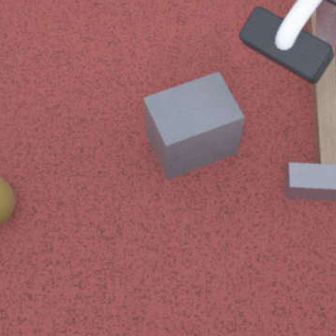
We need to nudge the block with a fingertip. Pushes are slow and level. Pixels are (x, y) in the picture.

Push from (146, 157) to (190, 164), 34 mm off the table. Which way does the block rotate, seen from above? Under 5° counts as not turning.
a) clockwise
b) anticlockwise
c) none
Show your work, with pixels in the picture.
In the picture, it goes mostly right.
The center of mass is at (192, 127).
The push's line passes below the center of mass.
Pushing right, below the center of mass, turns it counterclockwise.
Answer: b
